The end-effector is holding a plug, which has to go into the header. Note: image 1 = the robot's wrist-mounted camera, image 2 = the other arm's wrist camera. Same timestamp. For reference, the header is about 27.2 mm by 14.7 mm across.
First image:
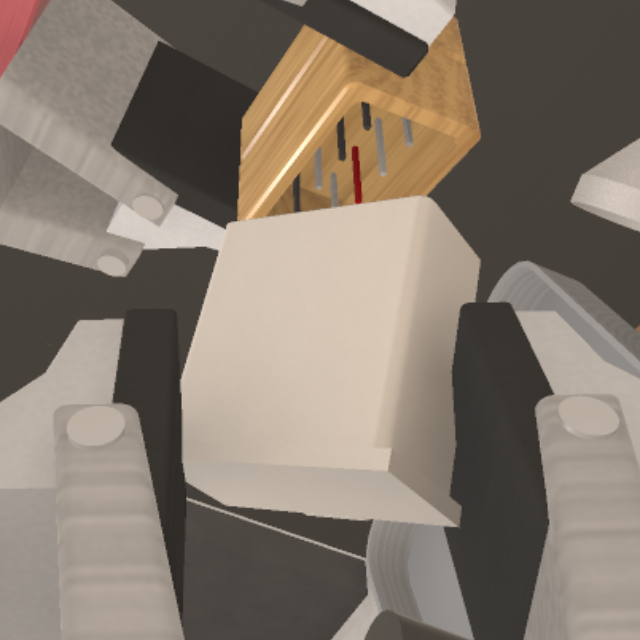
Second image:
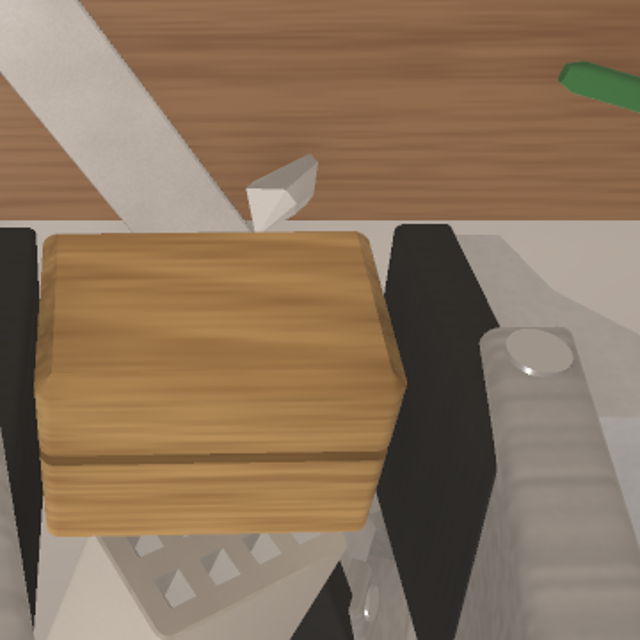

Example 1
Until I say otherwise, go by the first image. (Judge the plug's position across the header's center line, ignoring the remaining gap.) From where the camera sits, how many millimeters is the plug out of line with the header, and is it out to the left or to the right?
0.6 mm, to the left
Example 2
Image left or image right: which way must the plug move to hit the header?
Image right
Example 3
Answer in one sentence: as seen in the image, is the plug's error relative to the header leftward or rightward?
Its error is leftward.
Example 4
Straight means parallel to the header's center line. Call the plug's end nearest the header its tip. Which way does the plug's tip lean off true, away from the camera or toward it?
Toward
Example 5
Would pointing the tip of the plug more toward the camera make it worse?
Yes
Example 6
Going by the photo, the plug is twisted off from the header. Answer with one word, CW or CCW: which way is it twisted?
CW
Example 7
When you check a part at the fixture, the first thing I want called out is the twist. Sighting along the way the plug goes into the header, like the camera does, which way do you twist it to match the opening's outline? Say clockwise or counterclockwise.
counterclockwise
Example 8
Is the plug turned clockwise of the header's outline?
Yes.
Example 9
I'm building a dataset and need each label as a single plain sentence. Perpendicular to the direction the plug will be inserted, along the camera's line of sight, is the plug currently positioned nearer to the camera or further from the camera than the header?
It is positioned nearer to the camera.
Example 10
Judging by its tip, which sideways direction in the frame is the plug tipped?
Right
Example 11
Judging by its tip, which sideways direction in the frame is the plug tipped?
Right
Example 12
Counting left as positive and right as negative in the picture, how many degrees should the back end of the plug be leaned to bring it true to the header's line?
-14°
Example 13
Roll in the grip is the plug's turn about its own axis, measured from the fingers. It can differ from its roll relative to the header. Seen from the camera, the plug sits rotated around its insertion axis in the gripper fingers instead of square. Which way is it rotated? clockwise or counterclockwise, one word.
counterclockwise
